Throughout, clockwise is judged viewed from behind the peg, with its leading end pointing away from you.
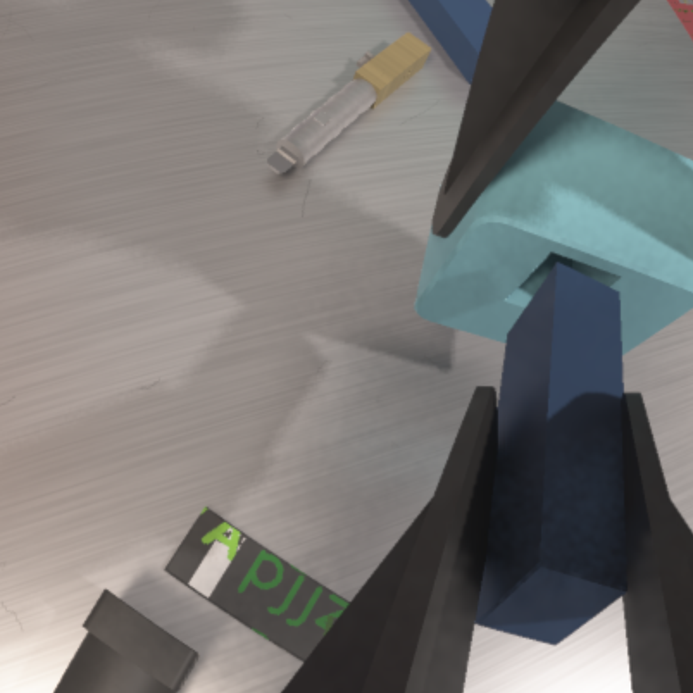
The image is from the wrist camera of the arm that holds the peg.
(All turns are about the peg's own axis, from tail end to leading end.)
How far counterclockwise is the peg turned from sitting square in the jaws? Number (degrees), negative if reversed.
-27.8

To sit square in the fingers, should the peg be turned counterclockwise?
yes
